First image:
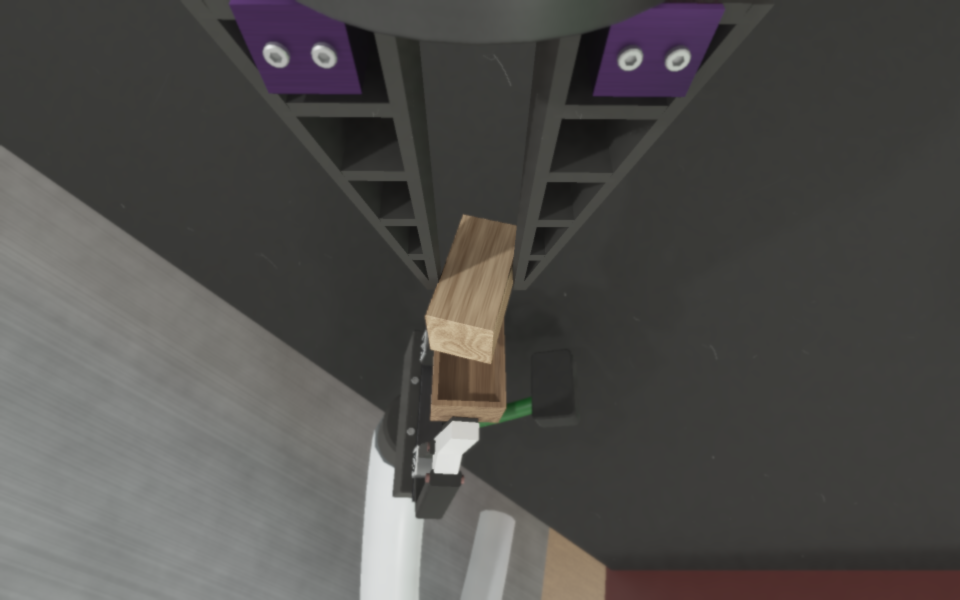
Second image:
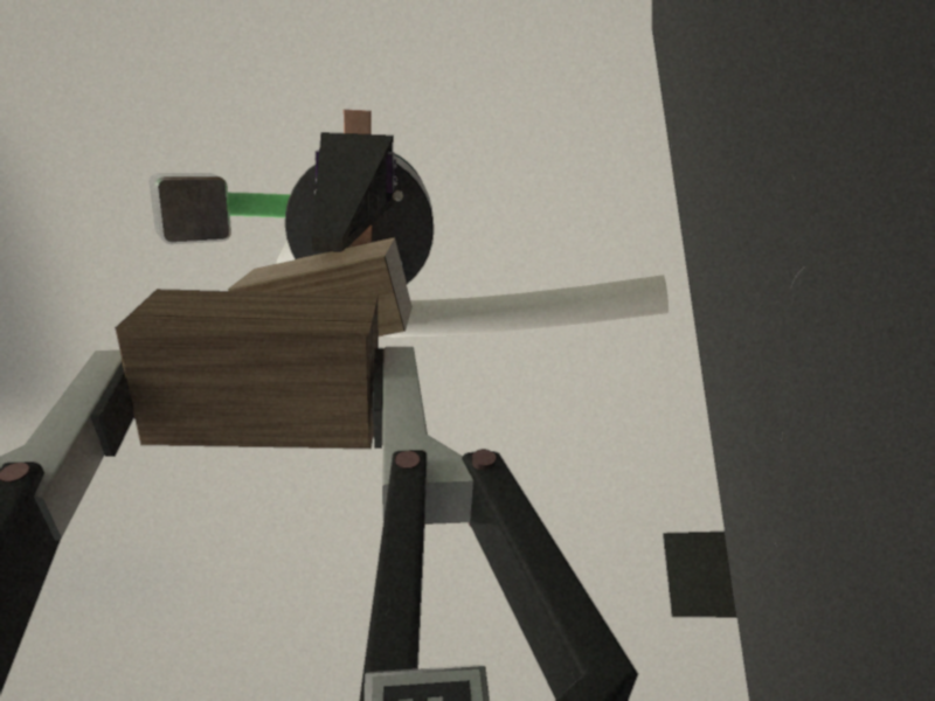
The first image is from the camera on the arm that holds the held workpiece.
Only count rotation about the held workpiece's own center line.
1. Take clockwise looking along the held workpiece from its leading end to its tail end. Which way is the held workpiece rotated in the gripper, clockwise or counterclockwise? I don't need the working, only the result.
Counterclockwise

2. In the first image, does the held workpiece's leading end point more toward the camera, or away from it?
Away
